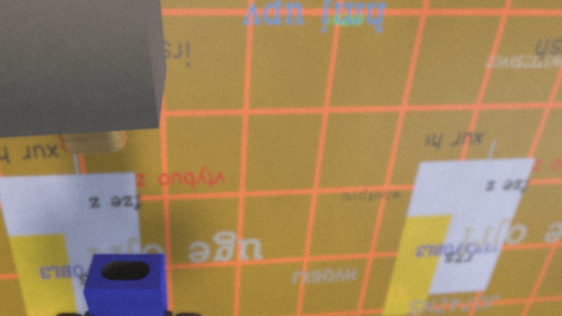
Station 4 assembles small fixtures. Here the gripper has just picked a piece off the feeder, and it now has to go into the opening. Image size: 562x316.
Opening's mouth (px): (125, 270)
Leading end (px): (95, 145)
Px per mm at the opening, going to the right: 5.6
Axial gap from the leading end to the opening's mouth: 25.0 mm
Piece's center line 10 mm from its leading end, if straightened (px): (78, 56)
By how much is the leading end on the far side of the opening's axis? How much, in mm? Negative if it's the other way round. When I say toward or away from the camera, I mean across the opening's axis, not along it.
-2.2
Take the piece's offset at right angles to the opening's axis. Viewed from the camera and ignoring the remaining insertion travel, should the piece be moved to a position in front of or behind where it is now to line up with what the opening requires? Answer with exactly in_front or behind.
behind
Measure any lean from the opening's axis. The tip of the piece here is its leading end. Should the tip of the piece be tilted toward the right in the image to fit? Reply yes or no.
no
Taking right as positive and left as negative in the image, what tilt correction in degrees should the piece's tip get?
-4°
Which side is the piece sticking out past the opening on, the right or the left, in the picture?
left
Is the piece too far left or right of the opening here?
left
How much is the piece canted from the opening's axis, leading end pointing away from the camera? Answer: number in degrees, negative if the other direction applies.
0
